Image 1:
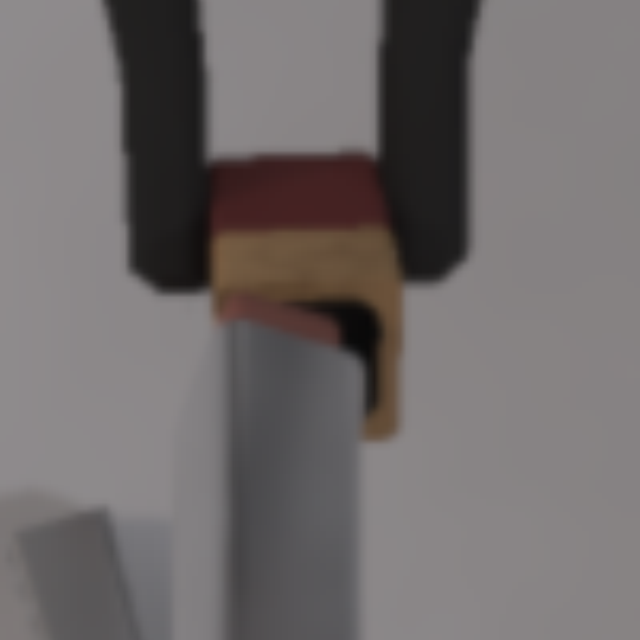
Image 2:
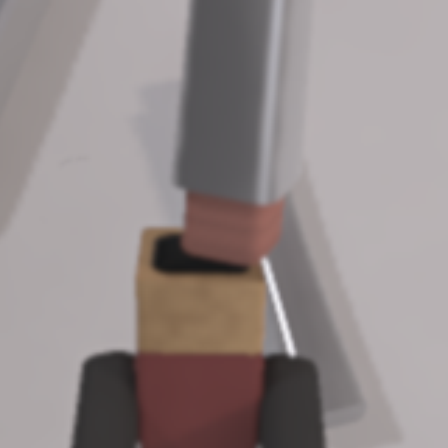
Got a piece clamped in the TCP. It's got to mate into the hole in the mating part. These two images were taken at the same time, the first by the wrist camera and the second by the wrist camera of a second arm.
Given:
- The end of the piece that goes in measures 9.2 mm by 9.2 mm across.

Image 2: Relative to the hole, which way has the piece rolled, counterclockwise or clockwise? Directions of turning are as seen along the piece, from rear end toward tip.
clockwise

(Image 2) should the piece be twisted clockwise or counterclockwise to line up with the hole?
counterclockwise

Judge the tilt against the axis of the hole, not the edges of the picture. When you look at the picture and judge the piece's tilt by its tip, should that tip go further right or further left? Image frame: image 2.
The tip should go further right.

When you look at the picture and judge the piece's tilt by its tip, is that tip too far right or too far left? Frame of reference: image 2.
The tip is too far left.

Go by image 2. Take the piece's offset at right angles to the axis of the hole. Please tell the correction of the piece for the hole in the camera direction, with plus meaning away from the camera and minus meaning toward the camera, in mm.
+2.4 mm

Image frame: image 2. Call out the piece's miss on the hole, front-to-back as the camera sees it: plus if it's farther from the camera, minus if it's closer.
-2.4 mm
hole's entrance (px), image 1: (310, 364)
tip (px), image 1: (268, 352)
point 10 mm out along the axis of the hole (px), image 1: (318, 428)
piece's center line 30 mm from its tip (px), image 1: (266, 582)
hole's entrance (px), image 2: (200, 253)
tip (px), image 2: (231, 244)
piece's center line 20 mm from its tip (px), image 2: (246, 66)
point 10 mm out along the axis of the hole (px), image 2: (201, 171)
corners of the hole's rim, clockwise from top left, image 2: (156, 233), (245, 234), (248, 275), (152, 273)
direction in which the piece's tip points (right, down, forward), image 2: [-0.05, 0.91, 0.40]
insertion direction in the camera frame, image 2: [0.00, 0.90, 0.43]
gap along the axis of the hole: 2.3 mm
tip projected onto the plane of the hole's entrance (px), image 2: (231, 263)
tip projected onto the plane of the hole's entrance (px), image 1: (266, 337)

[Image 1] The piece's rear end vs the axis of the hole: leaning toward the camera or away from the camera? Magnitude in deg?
away, 2°

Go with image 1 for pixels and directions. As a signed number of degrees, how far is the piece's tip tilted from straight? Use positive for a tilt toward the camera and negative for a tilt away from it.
+2°
